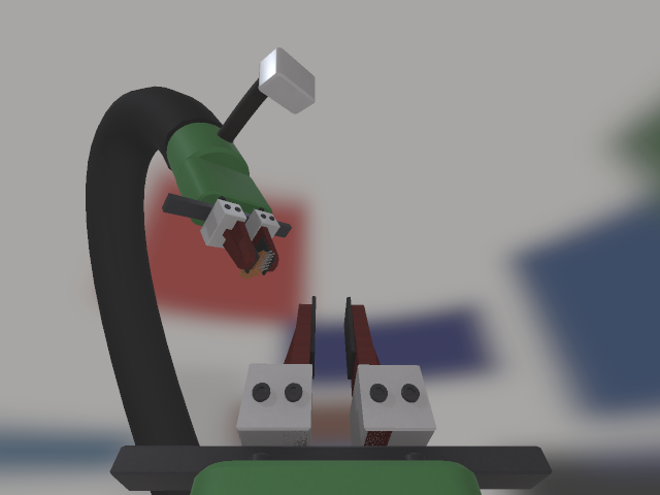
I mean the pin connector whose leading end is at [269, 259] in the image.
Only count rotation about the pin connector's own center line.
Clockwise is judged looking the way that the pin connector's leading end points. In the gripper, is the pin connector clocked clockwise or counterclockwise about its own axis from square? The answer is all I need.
Counterclockwise
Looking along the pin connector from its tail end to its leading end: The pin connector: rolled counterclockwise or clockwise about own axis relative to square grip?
Counterclockwise
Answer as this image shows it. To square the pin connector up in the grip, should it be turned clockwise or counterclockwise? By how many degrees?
Counterclockwise, 31°
